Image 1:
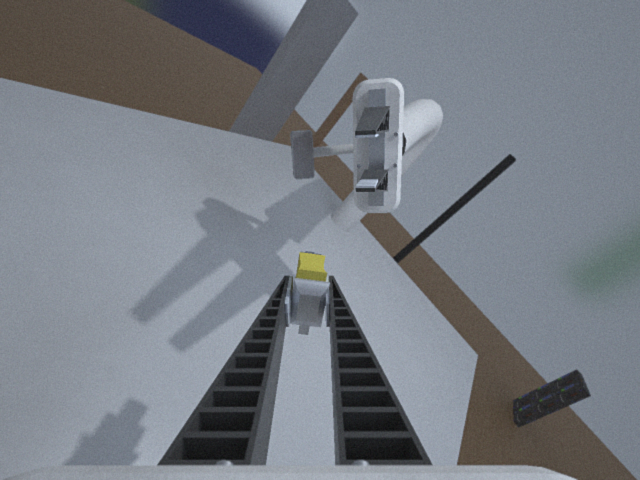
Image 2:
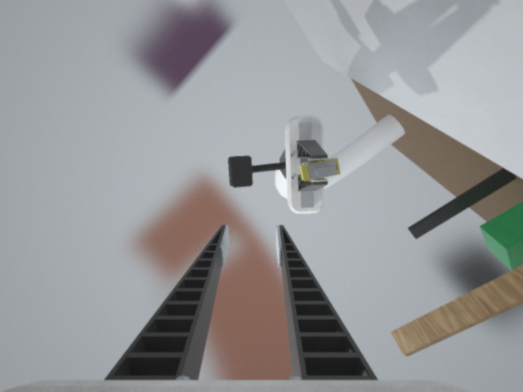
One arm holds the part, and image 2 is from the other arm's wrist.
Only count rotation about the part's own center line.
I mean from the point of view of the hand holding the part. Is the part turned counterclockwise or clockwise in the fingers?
Clockwise
